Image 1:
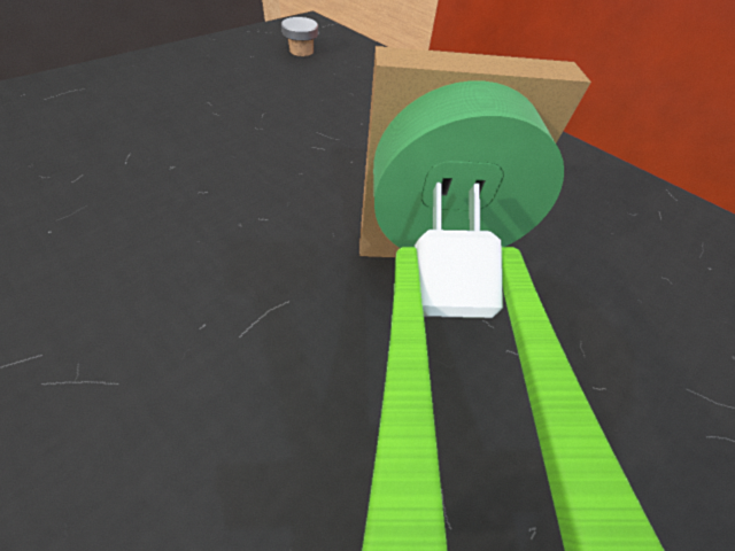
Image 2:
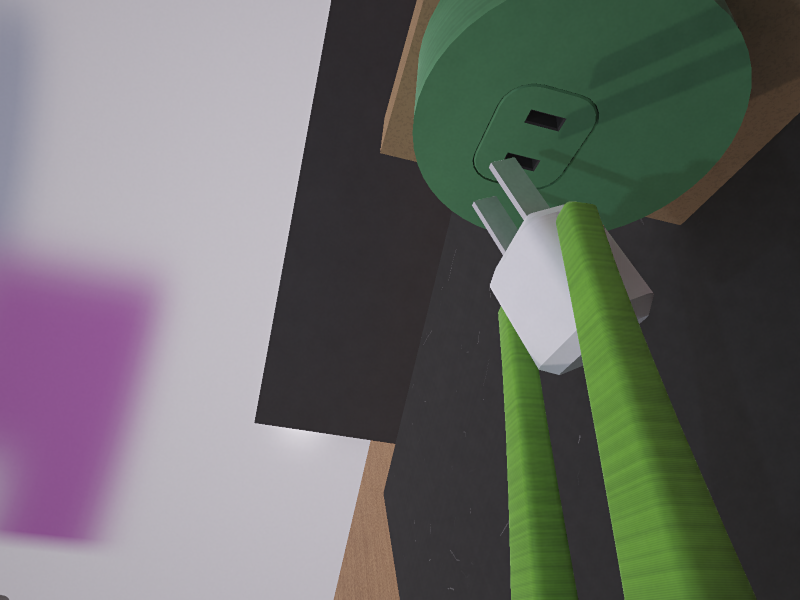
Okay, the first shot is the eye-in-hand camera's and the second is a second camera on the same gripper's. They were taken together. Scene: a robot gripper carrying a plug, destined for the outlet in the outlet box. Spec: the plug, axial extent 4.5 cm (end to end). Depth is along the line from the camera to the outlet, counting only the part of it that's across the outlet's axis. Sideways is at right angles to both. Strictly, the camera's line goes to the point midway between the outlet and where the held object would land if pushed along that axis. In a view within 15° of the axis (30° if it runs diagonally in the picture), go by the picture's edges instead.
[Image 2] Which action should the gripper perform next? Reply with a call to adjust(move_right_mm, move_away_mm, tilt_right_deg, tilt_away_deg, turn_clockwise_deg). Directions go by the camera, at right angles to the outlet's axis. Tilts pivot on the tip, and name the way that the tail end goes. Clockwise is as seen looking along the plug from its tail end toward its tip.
adjust(9.8, -1.8, -26, -14, 4)
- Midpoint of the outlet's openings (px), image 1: (461, 187)
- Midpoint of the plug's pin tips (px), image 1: (455, 186)
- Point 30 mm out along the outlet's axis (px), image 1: (476, 247)
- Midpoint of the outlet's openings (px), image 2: (532, 142)
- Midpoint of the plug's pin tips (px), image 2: (491, 181)
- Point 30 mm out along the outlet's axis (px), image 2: (542, 241)
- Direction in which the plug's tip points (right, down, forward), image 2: [-0.41, -0.82, 0.40]
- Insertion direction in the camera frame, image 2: [0.07, -0.83, 0.55]
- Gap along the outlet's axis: 9 mm
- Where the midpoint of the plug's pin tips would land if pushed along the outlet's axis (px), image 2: (490, 153)
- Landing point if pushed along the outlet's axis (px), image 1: (451, 169)
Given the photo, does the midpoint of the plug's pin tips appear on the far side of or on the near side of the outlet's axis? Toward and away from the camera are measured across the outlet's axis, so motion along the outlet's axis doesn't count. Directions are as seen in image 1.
Near side
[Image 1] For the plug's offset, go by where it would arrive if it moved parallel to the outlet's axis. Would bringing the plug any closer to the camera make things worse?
Yes
